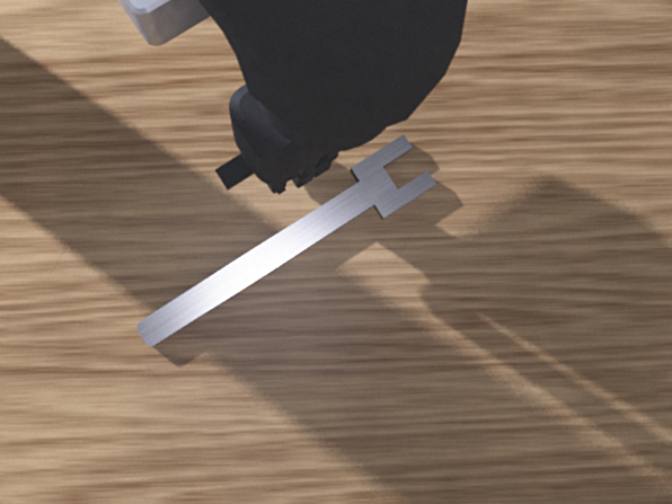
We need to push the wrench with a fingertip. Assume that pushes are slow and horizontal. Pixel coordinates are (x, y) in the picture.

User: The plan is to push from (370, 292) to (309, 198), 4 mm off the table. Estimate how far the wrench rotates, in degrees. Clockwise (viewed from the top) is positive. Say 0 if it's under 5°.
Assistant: -17
